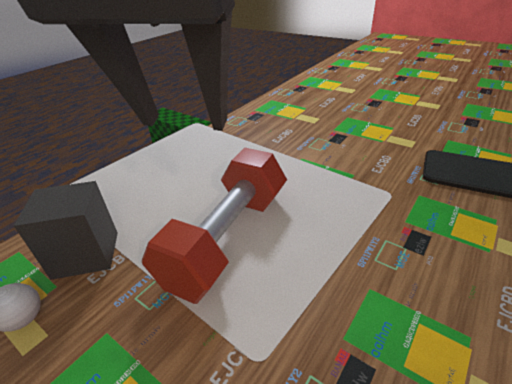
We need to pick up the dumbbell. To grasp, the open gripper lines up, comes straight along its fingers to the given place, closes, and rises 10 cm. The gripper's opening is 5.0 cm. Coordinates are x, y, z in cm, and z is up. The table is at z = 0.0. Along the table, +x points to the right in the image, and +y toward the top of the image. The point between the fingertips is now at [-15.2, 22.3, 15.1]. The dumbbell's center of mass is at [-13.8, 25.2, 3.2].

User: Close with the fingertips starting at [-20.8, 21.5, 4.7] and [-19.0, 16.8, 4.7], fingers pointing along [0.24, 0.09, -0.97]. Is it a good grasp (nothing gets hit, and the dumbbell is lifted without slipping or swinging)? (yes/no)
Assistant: no
